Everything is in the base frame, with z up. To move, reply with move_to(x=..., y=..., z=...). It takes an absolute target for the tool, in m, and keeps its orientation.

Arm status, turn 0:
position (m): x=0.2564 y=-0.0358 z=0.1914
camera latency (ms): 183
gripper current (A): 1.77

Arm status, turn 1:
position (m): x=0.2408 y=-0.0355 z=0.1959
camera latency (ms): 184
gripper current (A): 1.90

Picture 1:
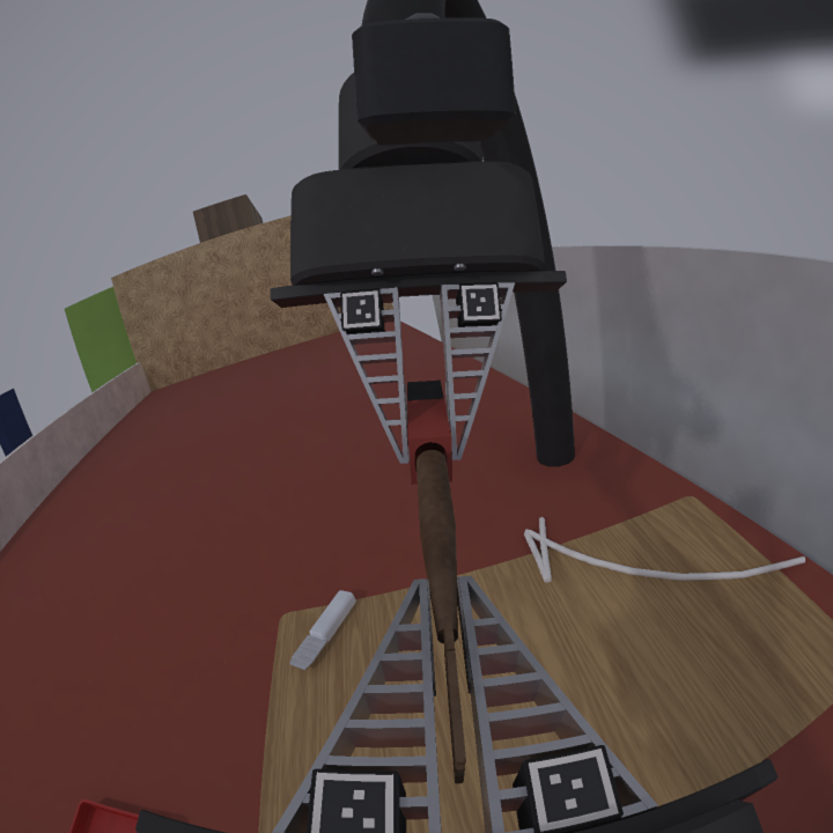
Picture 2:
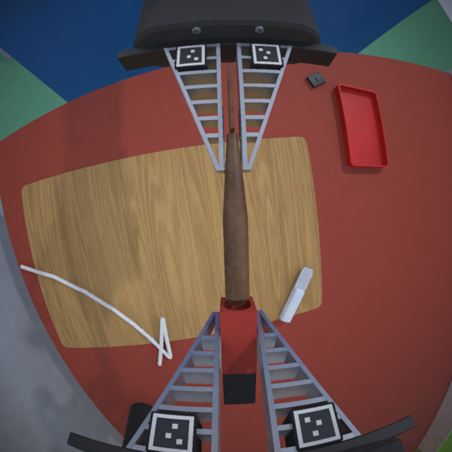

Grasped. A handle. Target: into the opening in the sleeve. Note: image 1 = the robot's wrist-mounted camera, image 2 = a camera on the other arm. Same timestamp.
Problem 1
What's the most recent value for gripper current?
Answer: 1.90 A
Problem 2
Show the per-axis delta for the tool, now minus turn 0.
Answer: x=-0.0156 y=0.0003 z=0.0045
